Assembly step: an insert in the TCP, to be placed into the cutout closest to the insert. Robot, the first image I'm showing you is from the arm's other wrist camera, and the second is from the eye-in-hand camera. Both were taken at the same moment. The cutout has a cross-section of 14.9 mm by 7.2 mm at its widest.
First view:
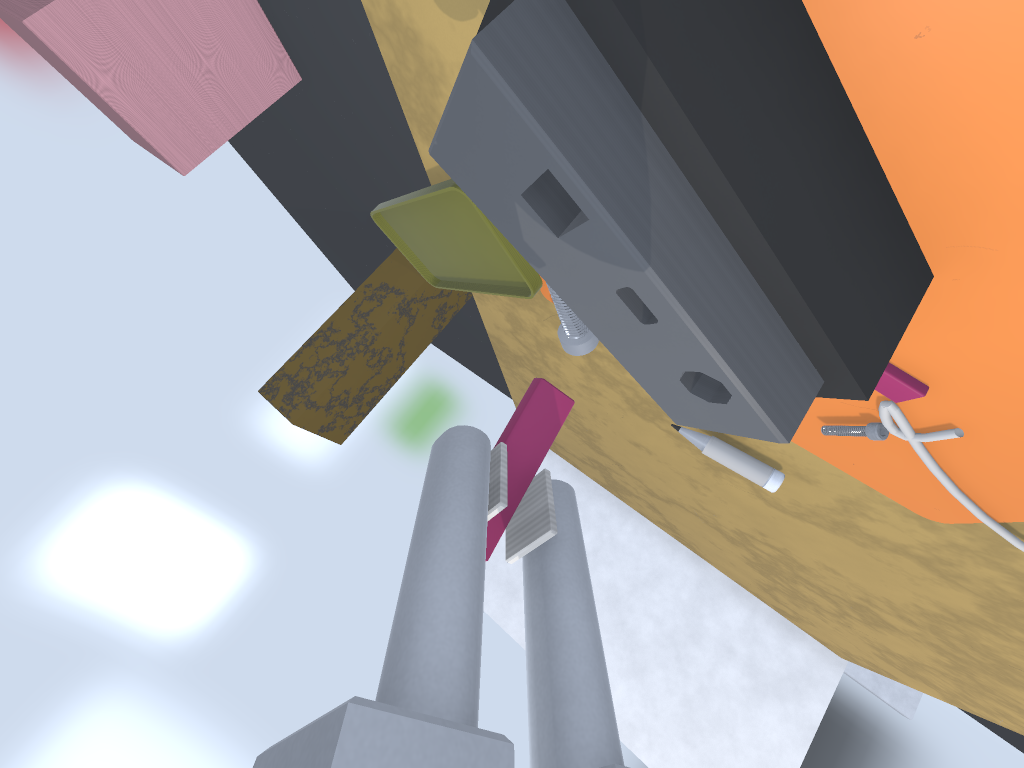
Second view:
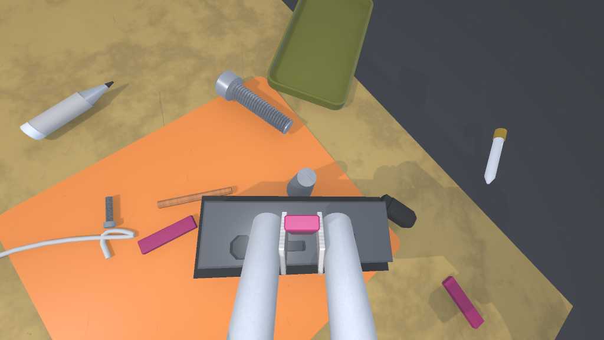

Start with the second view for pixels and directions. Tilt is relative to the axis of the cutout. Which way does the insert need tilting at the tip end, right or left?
Left
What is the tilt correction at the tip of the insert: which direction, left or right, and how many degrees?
Left, 8.3°
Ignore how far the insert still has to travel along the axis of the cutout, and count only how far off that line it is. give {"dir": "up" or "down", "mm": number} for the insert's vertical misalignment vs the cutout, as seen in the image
{"dir": "up", "mm": 9.8}
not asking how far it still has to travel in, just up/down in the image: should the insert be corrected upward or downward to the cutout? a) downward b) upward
a
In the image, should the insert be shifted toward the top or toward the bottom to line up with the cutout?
Toward the bottom
